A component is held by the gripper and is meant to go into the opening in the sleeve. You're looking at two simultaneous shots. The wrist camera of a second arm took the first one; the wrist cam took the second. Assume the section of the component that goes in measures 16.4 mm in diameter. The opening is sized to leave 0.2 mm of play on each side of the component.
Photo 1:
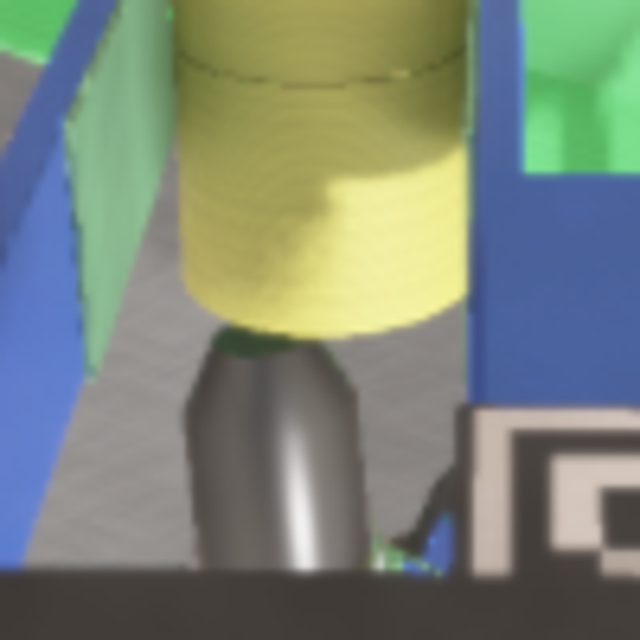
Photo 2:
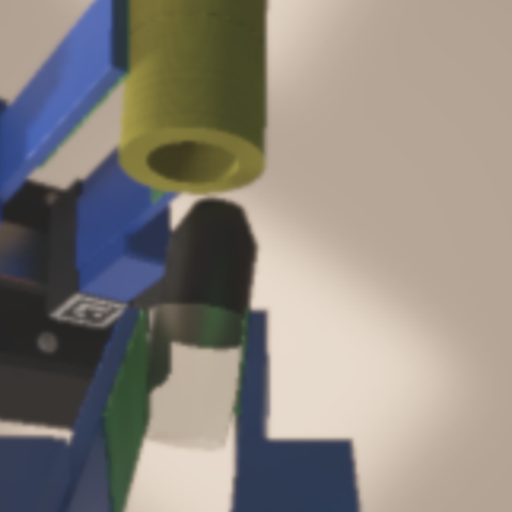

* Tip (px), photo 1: (263, 335)
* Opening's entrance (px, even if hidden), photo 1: (330, 264)
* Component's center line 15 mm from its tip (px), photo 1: (278, 486)
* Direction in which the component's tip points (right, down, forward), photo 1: [-0.08, -0.98, -0.17]
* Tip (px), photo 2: (219, 208)
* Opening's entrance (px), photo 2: (192, 163)
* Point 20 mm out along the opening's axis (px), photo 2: (188, 266)
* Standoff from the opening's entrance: 7 mm
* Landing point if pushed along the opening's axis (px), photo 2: (220, 173)
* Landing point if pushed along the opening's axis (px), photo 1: (261, 265)

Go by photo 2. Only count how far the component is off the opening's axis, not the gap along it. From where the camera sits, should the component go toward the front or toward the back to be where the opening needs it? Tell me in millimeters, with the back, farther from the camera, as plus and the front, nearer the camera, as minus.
-4 mm

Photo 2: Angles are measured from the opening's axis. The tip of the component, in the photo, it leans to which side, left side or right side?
right

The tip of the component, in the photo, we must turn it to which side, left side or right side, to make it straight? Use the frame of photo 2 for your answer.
left

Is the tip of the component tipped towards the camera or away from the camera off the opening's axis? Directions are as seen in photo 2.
Towards

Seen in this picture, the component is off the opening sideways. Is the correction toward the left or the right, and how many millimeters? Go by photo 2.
Toward the left, 5 mm

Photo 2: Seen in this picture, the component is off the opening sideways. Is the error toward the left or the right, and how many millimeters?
Toward the right, 5 mm

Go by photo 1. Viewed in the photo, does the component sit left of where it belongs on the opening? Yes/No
Yes
